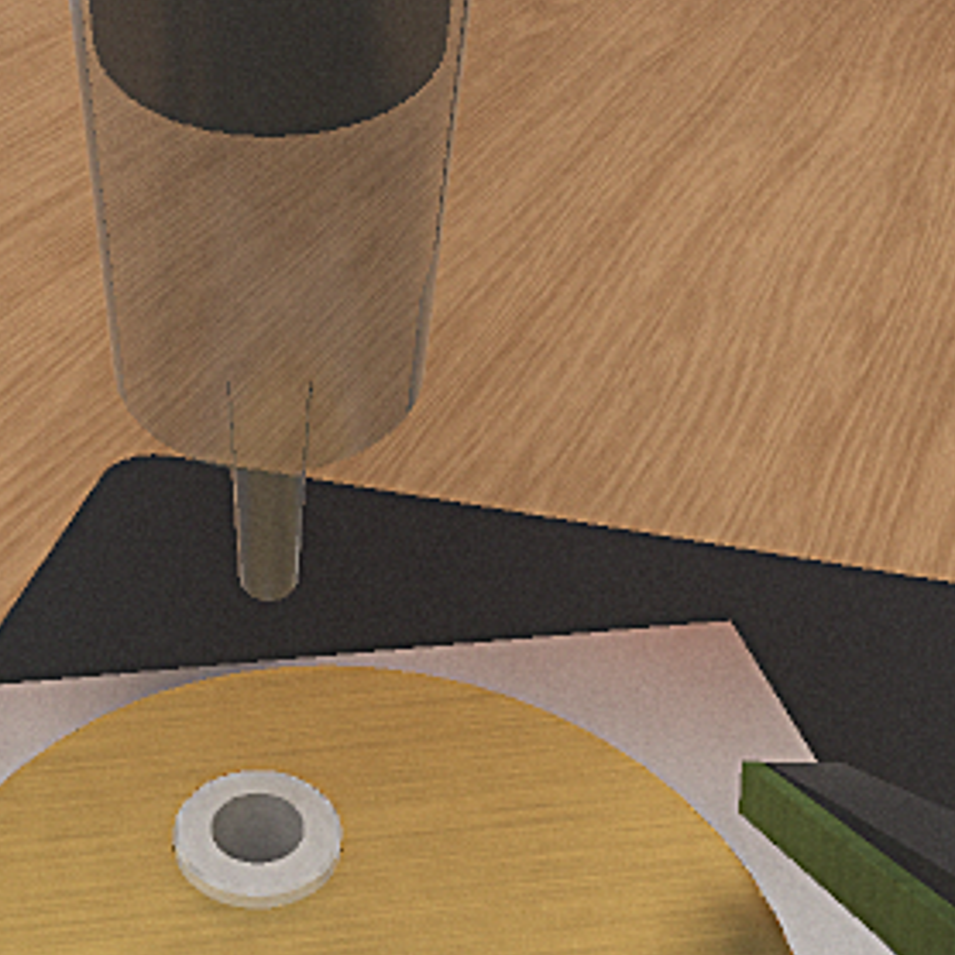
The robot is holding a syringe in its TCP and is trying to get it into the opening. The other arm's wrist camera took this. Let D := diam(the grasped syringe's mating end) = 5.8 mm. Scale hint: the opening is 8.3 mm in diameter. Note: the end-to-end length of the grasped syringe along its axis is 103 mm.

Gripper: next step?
Swing the syringe's upper end 14° further from the camera, pivoting on its lower end. Move the syringe 4.7 mm nearer to the camera. Then guide it straight in.
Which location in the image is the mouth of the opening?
[257, 827]
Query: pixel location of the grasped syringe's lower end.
[268, 577]
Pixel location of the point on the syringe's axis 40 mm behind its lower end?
[269, 140]
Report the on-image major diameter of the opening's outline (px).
94 px
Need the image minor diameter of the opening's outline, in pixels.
70 px
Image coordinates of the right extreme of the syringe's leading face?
[297, 577]
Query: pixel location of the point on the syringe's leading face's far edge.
[268, 555]
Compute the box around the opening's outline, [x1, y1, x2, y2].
[210, 793, 304, 863]
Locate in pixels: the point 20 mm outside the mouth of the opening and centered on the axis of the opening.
[257, 656]
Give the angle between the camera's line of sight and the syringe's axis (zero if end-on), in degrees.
38°
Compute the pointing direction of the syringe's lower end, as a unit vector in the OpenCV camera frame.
[0.01, 0.58, 0.82]
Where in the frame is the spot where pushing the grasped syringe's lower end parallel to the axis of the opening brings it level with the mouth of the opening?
[267, 788]
